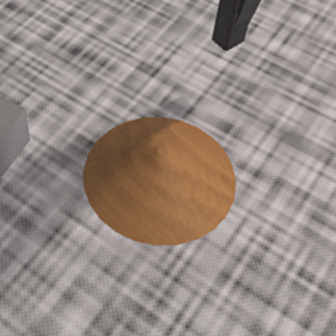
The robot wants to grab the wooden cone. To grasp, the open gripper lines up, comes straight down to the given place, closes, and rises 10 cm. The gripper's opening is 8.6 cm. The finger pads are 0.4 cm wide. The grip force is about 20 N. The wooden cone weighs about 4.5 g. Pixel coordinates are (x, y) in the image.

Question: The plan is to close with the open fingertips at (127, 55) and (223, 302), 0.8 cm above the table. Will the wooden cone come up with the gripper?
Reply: No
